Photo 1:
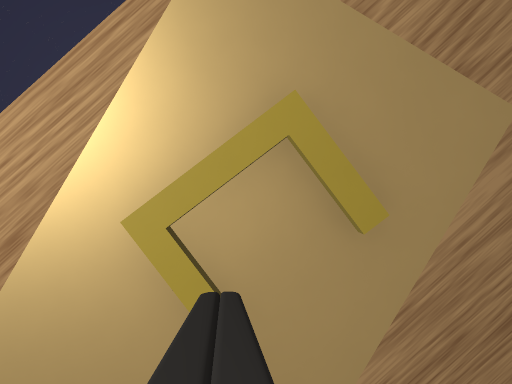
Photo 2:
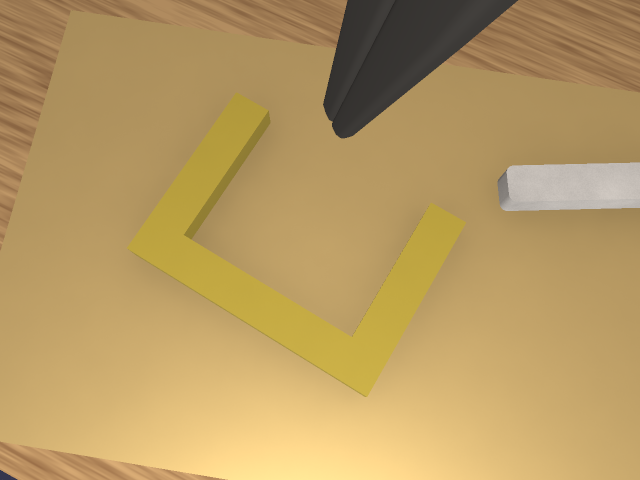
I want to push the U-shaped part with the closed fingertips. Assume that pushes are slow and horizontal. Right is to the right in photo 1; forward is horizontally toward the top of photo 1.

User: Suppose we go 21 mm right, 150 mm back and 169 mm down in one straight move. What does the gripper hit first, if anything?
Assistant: Nothing
